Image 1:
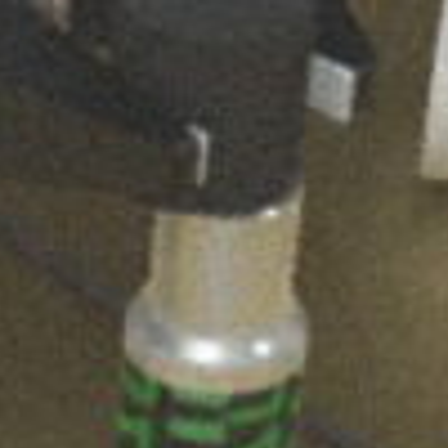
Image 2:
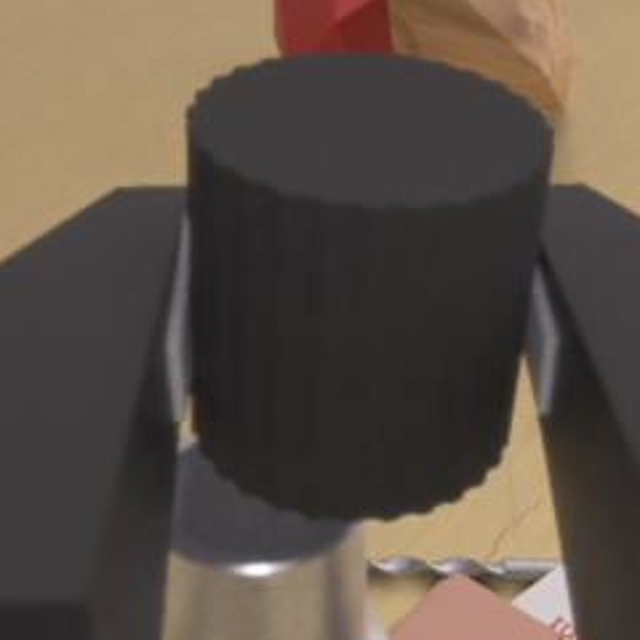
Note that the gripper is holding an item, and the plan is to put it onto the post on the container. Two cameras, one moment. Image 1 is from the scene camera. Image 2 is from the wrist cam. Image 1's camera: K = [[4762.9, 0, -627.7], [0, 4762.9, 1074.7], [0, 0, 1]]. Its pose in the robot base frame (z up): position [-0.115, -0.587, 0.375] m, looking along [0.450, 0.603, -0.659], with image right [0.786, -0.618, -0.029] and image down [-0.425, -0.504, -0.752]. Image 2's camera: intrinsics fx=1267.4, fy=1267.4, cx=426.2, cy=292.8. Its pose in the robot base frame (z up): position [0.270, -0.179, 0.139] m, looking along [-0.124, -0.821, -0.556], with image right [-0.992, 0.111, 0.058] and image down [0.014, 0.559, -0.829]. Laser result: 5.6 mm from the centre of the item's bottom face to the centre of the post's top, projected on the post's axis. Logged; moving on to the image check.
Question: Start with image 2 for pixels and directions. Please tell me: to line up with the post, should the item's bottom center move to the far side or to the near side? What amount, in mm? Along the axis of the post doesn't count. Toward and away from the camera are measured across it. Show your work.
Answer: Image 2: bottom at [351, 414], post at [255, 485]
Image 1: bottom at [200, 163], post at [231, 180]
Let g be the gap along the axis, d the offset away from image 2's camera, and s the offset to the right in image 2
s ≈ 7.0 mm
In image 2 it looks 4.9 mm out along the axis: 0.74 g + 0.68 d - 0.03 s = 4.9
In image 1 it looks 1.8 mm out along the axis: 0.86 g - 0.35 d - 0.37 s = 1.8
Solving: g = 5.7 mm, d = 1.4 mm
=> near side, 1.4 mm
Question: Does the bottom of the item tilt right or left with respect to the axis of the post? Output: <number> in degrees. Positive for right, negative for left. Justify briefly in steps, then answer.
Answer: Bottom at [351, 414]
20 mm back along its center line: [368, 169]
If it were straight, that would be at [359, 172]
The difference has a component of 9.7 px right
At about 15.51 px/mm, that's 9.7 / 15.51 = 0.6 mm
Its top leans asin(0.6 / 20) = 2° that way, so its bottom points left
=> -2
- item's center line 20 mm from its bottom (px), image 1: [214, 15]
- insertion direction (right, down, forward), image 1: [0.03, 0.75, 0.66]
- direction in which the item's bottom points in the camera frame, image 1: [0.04, 0.72, 0.69]
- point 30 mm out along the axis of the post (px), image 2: [247, 119]
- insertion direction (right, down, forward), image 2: [-0.06, 0.83, 0.56]
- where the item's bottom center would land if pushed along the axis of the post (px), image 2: [349, 472]
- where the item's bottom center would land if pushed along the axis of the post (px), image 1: [196, 204]
